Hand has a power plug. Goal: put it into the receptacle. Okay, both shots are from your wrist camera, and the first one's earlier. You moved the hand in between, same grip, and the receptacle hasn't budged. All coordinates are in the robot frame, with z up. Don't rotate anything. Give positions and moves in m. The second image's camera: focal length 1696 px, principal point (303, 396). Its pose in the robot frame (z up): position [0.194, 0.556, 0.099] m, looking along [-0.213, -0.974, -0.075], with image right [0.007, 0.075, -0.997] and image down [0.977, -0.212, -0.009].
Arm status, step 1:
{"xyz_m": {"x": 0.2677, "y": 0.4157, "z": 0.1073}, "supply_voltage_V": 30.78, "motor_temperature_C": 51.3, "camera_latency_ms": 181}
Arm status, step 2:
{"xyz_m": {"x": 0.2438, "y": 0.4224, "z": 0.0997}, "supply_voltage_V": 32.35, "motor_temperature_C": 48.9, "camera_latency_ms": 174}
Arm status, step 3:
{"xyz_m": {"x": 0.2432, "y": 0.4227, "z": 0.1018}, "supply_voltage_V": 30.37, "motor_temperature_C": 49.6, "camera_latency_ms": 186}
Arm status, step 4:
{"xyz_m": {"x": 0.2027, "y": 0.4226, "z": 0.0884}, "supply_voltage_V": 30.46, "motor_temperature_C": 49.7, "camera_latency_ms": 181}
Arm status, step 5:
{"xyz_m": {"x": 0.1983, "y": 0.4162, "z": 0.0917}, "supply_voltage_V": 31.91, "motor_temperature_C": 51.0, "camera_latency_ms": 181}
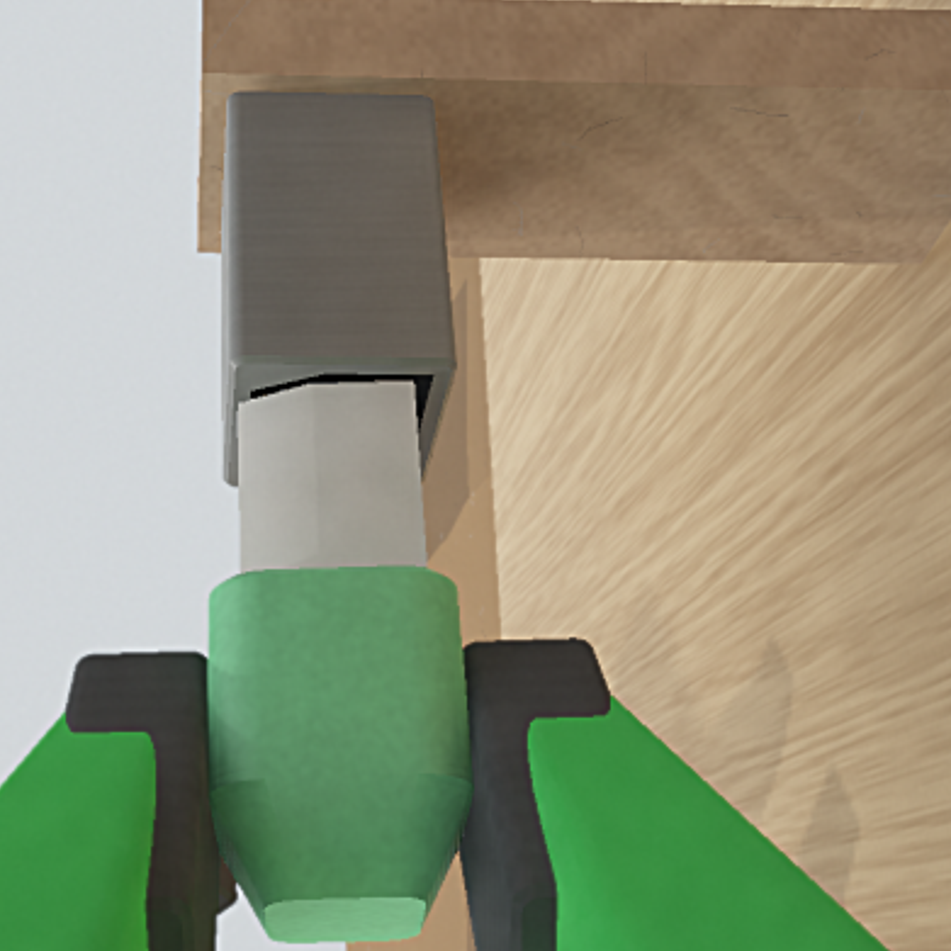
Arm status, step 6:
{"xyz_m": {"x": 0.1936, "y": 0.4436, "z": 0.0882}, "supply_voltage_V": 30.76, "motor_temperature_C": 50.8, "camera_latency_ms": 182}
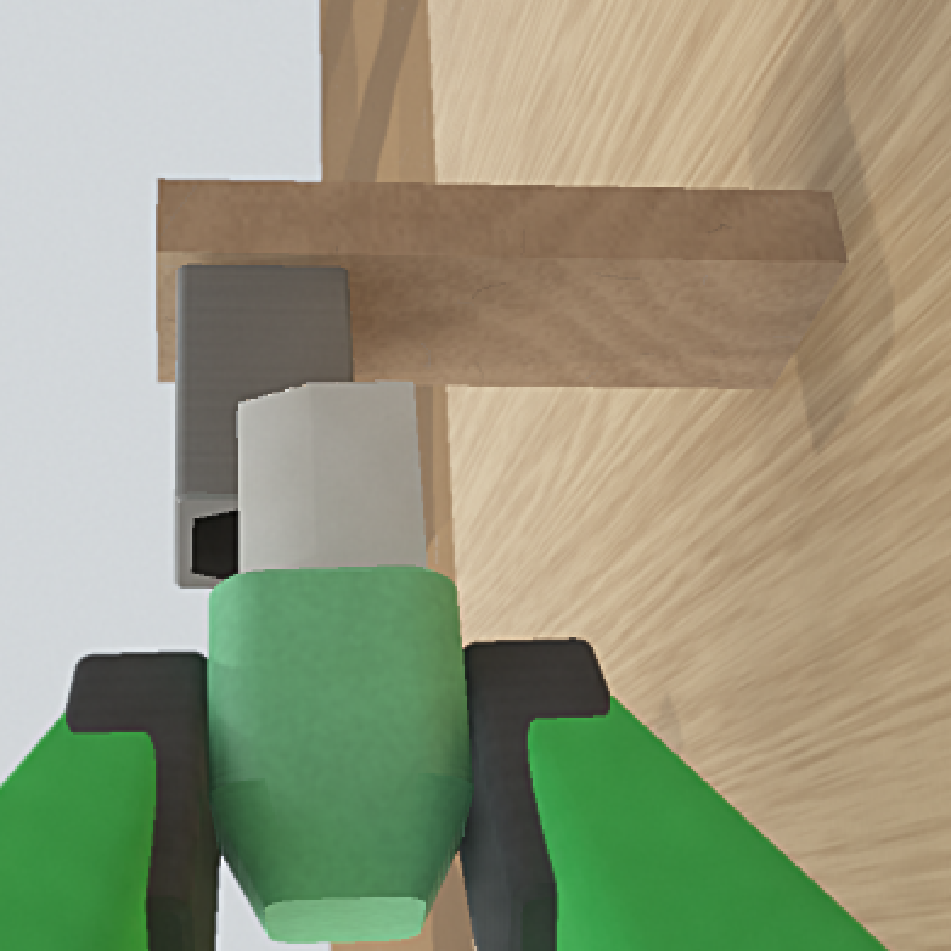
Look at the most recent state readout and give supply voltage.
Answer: 30.76 V
